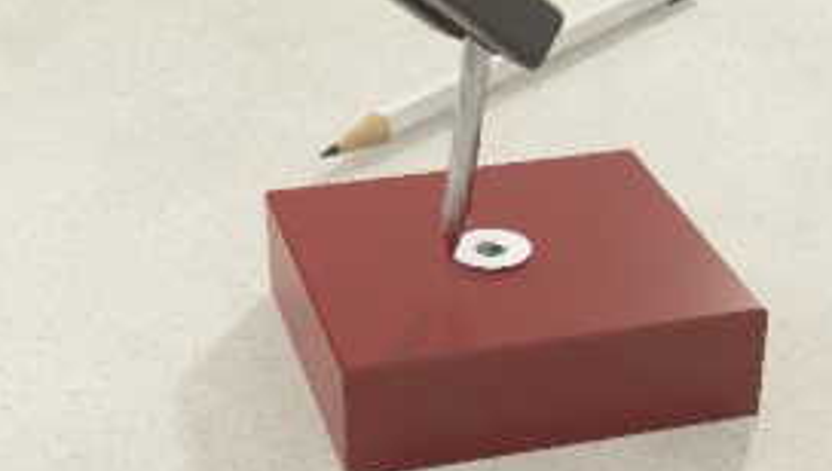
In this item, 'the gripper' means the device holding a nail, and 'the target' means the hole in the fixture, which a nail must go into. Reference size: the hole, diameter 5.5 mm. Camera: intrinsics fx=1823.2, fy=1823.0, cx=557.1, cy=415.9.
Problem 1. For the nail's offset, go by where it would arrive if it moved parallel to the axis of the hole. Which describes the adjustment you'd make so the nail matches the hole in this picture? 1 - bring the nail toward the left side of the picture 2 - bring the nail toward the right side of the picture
2

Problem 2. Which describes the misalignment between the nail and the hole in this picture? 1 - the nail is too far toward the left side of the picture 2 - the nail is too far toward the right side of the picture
1

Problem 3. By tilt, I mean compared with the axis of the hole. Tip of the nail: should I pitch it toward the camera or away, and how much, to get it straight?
Away, 3°

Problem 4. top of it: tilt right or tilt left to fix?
left

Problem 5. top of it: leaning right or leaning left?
right

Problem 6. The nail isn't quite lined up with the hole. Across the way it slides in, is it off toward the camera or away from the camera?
toward
